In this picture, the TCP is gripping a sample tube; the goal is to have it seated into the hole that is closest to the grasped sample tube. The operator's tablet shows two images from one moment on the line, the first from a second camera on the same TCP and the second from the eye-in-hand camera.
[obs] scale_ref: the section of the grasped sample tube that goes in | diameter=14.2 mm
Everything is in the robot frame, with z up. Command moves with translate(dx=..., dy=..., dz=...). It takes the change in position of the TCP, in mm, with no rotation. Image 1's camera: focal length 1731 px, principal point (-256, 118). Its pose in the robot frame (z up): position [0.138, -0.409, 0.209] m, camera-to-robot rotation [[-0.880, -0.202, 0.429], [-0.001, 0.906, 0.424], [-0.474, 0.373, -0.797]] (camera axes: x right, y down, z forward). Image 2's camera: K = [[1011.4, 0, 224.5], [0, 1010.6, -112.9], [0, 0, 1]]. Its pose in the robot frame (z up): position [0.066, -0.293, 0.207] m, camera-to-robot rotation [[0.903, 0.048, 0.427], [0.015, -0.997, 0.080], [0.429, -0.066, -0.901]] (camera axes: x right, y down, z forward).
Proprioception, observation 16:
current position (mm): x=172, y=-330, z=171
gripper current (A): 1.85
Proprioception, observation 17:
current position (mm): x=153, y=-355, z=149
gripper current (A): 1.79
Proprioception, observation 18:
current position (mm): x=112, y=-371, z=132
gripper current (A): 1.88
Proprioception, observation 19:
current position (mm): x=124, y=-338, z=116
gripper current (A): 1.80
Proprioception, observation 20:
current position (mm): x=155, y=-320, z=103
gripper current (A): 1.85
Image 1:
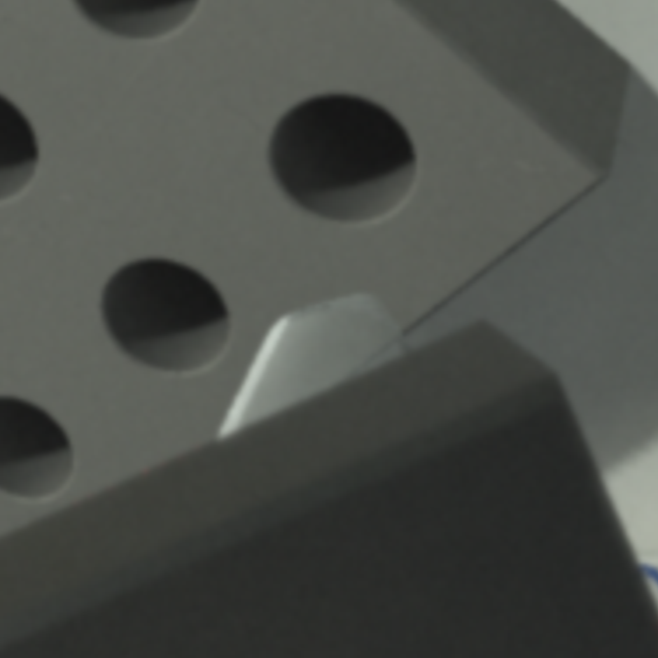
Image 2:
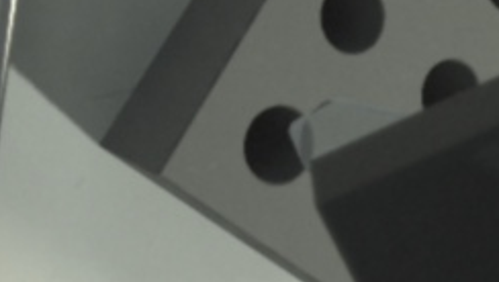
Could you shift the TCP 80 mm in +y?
translate(dx=0, dy=80, dz=0)
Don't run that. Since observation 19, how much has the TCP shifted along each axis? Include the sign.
x=31, y=18, z=-13
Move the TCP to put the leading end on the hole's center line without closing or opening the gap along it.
translate(dx=7, dy=-6, dz=0)
